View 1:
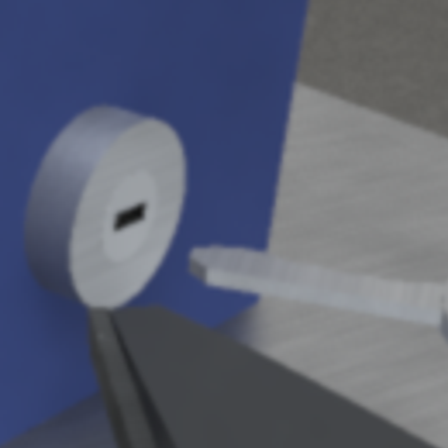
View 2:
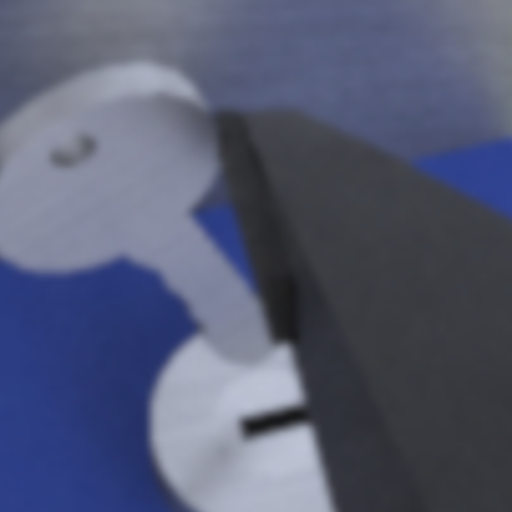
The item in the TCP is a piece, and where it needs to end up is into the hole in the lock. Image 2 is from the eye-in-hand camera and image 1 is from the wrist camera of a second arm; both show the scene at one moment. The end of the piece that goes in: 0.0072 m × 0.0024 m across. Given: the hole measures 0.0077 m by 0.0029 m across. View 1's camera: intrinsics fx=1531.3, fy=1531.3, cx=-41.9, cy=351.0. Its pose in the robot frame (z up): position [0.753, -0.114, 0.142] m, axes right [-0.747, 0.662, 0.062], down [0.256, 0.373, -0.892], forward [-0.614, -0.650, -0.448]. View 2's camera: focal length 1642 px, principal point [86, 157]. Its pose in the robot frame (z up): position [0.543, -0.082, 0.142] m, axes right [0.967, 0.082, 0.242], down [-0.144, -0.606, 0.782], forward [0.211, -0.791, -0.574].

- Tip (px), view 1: [190, 259]
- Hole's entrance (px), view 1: [129, 216]
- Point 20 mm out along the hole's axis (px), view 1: [252, 259]
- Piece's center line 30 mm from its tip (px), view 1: [412, 298]
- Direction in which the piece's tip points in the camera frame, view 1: [-0.94, -0.19, 0.27]
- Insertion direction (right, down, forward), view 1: [-0.76, -0.33, 0.56]
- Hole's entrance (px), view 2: [273, 421]
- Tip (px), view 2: [258, 353]
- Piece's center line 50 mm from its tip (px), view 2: [72, 144]
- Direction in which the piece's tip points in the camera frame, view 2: [0.40, 0.45, 0.80]
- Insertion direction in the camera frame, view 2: [0.05, 0.58, 0.81]
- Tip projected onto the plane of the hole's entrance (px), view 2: [255, 396]
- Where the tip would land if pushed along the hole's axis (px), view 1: [130, 238]

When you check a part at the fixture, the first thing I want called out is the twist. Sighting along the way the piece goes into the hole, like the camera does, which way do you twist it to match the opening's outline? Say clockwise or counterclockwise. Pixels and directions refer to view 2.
clockwise

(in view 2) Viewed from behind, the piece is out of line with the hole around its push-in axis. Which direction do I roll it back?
Clockwise

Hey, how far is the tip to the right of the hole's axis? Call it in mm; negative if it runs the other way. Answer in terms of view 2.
-2.2

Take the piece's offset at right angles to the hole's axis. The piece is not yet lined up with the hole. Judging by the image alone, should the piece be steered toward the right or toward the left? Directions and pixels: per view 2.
Toward the right

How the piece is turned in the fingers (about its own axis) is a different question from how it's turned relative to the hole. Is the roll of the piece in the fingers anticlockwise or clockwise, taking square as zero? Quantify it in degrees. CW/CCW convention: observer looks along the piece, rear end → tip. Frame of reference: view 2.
Anticlockwise, 20 degrees

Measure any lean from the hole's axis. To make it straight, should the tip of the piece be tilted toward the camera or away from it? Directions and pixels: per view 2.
The tip should be tilted 9° toward the camera.

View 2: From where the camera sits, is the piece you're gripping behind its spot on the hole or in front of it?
Behind

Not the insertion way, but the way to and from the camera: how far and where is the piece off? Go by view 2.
2.9 mm too far from the camera

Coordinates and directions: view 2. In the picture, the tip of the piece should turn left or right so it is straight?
left
